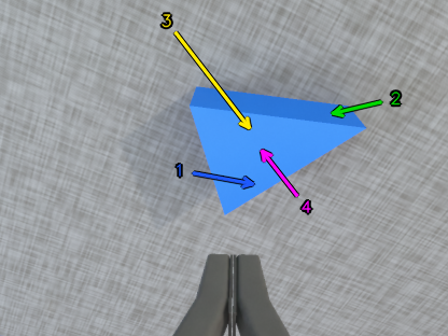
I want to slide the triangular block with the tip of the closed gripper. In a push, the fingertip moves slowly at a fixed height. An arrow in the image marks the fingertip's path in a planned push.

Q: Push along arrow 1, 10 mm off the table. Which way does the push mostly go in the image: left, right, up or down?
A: right

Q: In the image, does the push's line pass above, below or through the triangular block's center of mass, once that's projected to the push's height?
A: Below it

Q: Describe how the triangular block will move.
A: It slides, and turns counterclockwise by about 40° (seen from above).
